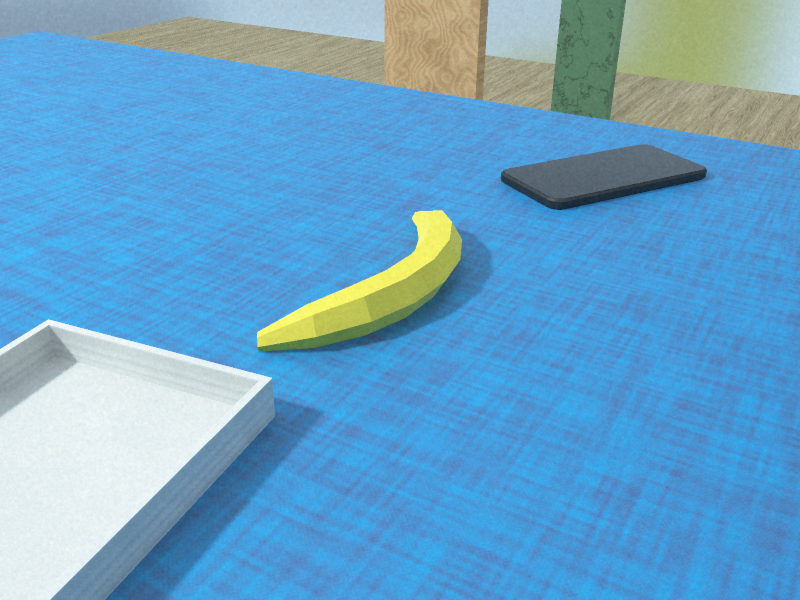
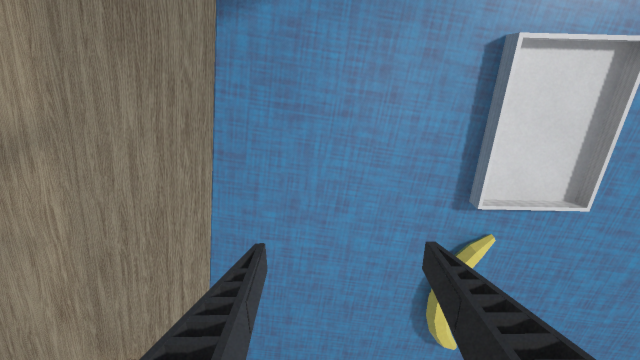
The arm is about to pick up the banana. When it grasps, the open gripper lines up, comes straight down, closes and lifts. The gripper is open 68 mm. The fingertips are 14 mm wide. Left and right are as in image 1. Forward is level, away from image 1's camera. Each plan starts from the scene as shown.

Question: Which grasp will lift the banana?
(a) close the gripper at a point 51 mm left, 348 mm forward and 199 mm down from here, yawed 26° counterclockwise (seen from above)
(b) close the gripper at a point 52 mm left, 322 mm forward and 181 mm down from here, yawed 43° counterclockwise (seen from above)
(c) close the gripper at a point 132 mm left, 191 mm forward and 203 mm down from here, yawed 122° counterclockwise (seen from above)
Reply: (c)

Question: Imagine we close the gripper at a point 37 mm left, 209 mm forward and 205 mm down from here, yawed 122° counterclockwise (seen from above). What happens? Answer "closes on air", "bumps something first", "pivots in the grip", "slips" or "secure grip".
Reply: bumps something first

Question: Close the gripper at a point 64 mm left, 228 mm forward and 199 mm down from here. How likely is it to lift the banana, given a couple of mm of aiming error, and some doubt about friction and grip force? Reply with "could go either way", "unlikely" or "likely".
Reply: likely

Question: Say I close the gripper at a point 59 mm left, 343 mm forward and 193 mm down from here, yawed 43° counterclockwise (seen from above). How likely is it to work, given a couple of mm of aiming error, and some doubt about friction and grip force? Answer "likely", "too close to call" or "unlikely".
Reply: unlikely

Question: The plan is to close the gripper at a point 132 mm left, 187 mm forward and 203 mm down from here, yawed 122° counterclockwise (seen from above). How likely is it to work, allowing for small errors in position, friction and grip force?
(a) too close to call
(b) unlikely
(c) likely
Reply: c

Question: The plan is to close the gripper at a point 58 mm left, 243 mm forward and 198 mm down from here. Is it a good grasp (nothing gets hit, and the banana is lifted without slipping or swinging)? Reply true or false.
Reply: true

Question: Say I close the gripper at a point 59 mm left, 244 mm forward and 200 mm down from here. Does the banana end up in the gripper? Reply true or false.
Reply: true
